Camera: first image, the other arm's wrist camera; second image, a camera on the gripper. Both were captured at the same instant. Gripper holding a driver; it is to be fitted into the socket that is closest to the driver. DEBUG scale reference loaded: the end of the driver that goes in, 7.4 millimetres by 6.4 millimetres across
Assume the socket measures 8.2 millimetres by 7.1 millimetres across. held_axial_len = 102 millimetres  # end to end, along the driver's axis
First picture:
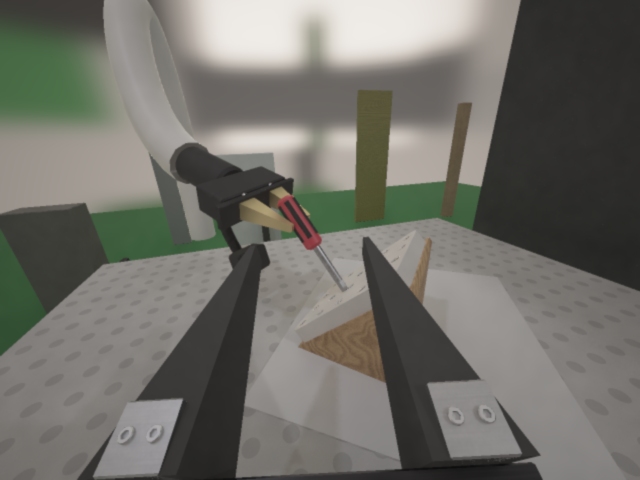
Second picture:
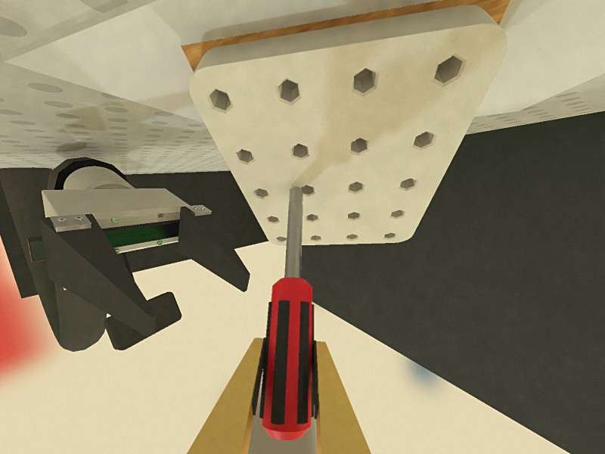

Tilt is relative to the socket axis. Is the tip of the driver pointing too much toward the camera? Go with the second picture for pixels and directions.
Yes

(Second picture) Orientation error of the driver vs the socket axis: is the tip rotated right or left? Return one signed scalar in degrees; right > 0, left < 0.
-1

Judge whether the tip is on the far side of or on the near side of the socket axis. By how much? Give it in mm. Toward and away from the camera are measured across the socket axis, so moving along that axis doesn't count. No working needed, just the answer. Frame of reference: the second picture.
near side, 2.0 mm

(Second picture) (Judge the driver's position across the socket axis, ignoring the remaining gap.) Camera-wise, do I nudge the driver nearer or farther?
farther

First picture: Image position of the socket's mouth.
(350, 286)

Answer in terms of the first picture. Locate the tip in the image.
(345, 289)

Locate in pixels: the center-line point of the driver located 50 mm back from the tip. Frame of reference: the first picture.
(315, 245)

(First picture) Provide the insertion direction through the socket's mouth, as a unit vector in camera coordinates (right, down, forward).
[0.63, 0.78, -0.04]

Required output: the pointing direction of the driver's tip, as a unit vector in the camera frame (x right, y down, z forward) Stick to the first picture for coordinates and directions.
[0.56, 0.83, 0.03]

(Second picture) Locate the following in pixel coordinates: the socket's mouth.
(307, 191)

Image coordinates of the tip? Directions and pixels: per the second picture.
(296, 189)

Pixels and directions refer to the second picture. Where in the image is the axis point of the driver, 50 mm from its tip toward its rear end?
(292, 283)

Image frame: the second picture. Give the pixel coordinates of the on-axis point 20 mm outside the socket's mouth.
(305, 222)

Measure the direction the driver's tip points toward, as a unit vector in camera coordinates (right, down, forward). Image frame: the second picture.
[0.03, -0.91, 0.42]

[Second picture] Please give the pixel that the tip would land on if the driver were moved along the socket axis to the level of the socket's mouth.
(296, 188)

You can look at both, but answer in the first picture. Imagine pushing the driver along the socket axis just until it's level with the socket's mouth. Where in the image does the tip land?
(345, 290)

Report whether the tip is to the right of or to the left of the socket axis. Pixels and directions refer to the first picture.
left

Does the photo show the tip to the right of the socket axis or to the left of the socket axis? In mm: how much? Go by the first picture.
left, 5.6 mm
